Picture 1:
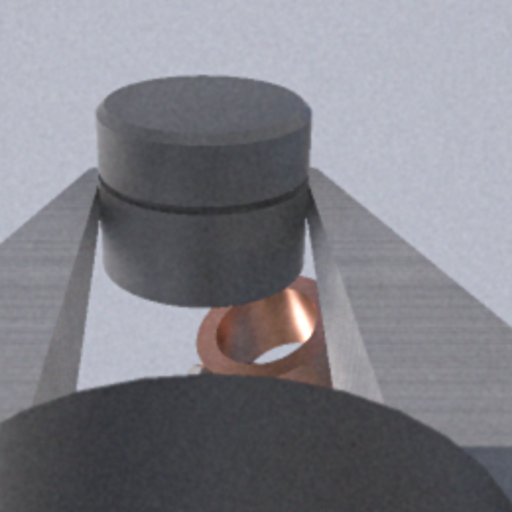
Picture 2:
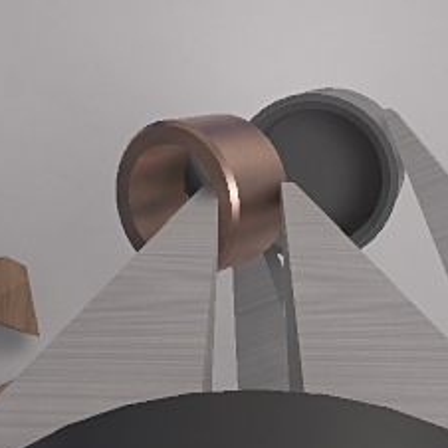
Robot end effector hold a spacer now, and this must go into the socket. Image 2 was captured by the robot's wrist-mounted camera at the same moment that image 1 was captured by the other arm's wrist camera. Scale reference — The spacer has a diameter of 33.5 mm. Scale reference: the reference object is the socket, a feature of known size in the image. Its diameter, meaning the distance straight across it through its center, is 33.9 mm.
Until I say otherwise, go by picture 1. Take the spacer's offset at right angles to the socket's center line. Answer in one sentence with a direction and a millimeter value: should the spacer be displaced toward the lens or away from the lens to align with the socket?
It should be displaced 8 mm toward the lens.

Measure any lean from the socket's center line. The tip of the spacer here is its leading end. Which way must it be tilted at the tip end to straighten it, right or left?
right

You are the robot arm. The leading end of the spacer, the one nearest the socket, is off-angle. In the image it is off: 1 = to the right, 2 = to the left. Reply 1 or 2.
2

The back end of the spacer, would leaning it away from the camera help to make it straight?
No

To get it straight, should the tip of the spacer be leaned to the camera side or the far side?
Lean it 10° to the far side.

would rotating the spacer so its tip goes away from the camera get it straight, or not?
yes

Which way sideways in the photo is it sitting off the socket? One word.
right
